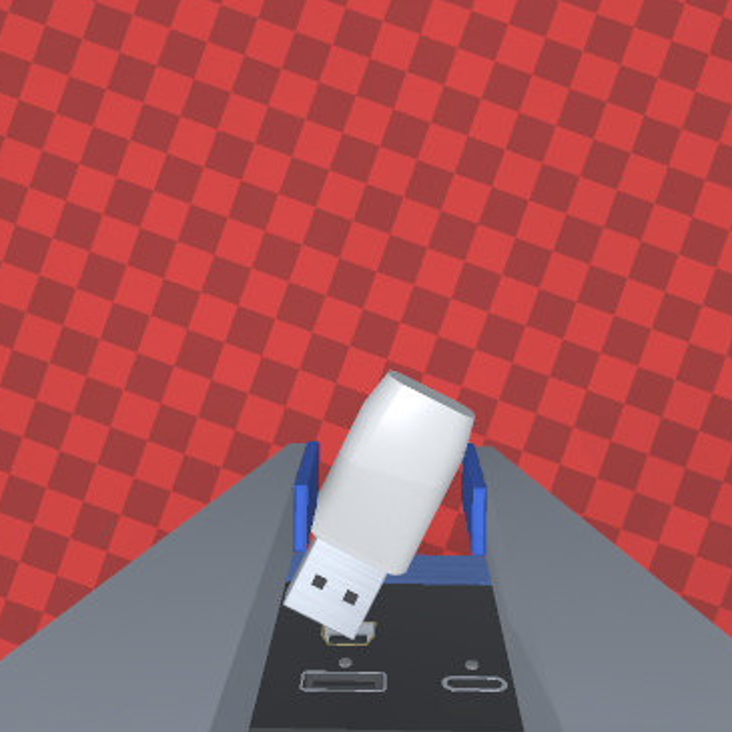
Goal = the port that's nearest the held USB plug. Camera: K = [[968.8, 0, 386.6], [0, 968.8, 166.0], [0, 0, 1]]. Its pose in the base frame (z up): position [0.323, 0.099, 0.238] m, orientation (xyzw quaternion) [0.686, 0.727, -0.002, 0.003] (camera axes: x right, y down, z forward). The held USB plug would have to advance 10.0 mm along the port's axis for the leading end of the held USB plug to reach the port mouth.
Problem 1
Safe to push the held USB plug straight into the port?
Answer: Not yet. Swing the held USB plug's rear end 25.8 deg left and 2.3 deg farther from the camera, pivoting on its leading end. Shift the held USB plug 3.9 mm right. Then guide it straight in.
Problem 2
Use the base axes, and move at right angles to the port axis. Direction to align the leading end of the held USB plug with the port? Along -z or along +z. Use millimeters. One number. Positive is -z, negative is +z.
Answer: 0.1
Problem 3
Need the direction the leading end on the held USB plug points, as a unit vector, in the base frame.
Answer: [0.92, -0.40, -0.01]
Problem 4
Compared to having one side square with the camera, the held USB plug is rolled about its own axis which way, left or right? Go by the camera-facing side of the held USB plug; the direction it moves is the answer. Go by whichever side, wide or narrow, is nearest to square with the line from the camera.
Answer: Right
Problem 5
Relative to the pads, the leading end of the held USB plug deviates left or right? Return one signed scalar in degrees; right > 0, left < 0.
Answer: -25.9
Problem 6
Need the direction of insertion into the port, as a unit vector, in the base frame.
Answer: [1.00, 0.04, 0.00]
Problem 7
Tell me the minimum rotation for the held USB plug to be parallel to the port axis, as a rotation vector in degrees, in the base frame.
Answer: [0, -1, 26]
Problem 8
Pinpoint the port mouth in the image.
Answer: [343, 681]
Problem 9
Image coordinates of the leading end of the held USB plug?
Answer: [319, 616]
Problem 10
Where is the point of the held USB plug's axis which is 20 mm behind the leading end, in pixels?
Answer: [377, 500]
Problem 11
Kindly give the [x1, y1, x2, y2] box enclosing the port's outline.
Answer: [301, 672, 384, 690]
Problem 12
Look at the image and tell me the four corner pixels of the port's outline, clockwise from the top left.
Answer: [304, 672], [384, 673], [383, 690], [301, 689]
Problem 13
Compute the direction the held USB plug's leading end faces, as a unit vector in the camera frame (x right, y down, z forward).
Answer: [-0.45, 0.89, 0.02]
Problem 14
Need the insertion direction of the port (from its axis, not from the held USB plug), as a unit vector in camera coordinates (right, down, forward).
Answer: [-0.01, 1.00, 0.00]
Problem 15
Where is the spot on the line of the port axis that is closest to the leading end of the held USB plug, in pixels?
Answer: [344, 616]
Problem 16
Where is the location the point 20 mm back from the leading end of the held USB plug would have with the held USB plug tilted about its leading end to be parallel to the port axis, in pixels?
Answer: [321, 485]
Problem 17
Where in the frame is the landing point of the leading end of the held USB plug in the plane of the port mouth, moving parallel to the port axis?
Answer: [318, 681]
